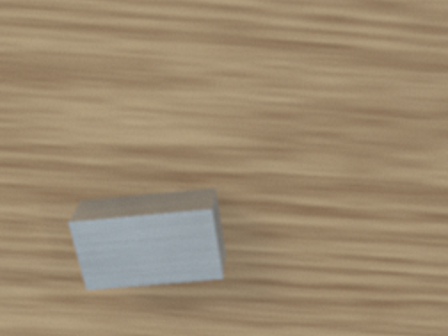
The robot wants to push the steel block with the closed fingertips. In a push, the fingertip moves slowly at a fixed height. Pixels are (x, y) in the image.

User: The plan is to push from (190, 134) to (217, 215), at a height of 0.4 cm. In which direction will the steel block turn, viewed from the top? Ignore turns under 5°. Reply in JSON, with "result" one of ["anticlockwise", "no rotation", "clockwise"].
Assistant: {"result": "clockwise"}
